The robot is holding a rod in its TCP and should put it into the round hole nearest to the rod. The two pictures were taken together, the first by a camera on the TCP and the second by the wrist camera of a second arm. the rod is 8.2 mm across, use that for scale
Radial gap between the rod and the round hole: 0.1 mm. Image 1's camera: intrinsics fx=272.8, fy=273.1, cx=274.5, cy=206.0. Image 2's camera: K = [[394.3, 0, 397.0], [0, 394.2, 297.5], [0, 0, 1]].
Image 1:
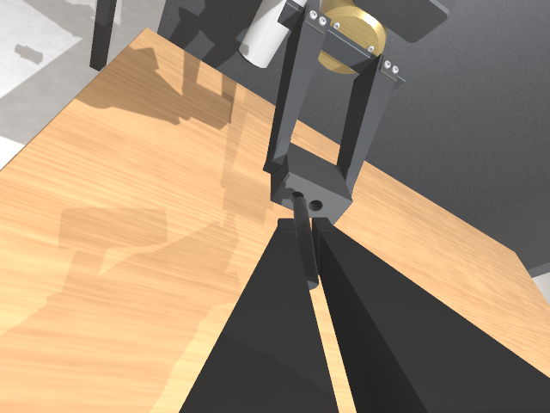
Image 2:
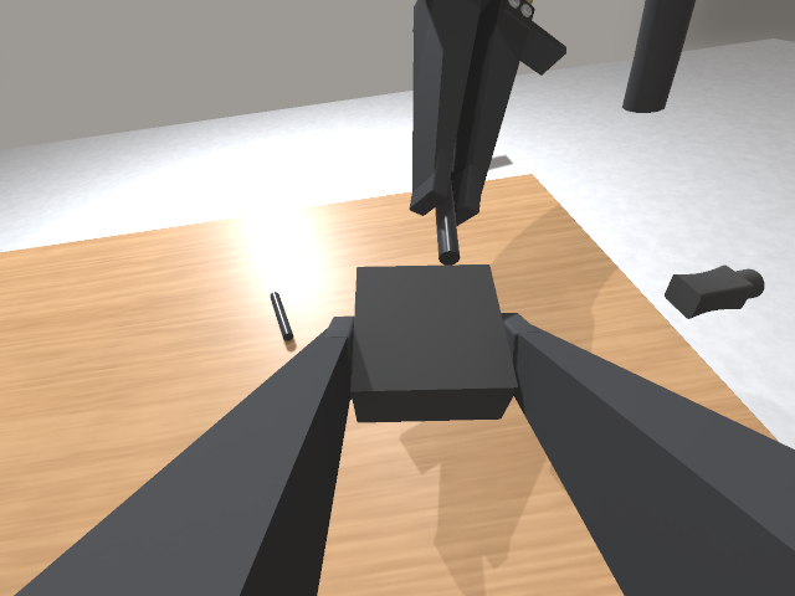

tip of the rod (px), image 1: (299, 202)
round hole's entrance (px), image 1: (296, 197)
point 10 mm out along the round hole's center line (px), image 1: (297, 207)
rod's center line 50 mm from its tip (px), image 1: (307, 268)
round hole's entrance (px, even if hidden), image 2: (449, 285)
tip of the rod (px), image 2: (449, 258)
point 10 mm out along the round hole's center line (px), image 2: (446, 266)
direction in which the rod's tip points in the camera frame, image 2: [-0.01, 0.80, -0.60]
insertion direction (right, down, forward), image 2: [0.03, 0.79, -0.62]
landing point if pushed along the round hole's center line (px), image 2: (452, 279)
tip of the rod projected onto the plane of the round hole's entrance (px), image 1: (298, 192)
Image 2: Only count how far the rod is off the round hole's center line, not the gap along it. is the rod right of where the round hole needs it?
yes
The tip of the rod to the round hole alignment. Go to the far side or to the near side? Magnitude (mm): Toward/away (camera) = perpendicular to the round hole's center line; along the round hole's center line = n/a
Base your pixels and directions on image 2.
far side, 3.6 mm
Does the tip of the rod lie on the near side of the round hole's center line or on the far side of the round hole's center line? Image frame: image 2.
near side
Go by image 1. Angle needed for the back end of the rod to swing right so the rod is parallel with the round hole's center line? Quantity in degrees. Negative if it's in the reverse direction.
+1
